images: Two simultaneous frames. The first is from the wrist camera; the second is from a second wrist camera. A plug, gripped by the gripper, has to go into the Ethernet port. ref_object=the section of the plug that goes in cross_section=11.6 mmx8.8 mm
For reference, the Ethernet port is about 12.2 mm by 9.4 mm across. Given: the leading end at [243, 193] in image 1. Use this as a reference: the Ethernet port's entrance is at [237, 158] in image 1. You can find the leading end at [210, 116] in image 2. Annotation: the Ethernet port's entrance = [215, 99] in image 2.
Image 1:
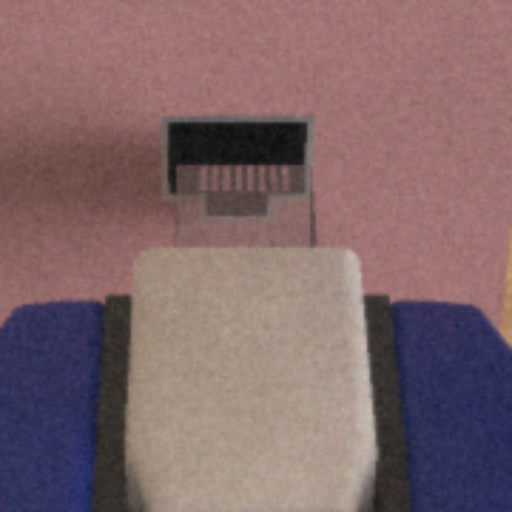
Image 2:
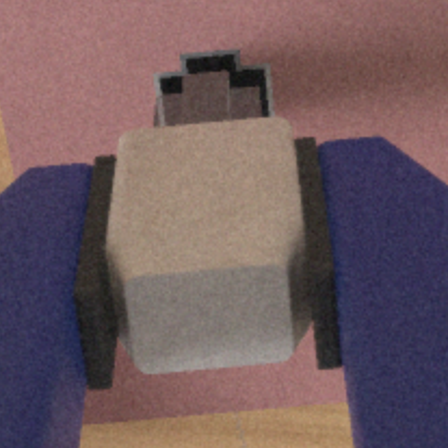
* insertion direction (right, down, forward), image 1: [0.00, -0.57, 0.82]
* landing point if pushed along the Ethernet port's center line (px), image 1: [242, 166]
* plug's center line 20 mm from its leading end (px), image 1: [246, 345]
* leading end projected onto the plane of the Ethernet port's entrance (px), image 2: [210, 94]
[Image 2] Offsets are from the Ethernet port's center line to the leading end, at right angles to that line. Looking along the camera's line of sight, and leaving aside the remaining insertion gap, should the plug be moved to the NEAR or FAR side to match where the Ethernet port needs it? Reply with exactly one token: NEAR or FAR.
FAR
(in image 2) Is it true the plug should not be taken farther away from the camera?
No
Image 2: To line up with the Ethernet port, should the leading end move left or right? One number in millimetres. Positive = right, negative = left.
0.6
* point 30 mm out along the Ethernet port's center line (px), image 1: [243, 348]
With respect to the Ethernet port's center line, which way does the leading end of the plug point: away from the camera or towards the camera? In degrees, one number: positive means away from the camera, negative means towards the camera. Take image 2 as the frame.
7
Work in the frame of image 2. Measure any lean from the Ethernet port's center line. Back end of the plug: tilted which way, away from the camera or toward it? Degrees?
Toward the camera, 7°
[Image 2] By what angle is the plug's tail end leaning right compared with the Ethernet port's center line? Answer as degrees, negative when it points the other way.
0
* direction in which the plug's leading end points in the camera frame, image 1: [0.00, -0.67, 0.75]
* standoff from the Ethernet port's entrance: 4.9 mm
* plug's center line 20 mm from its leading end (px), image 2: [210, 198]
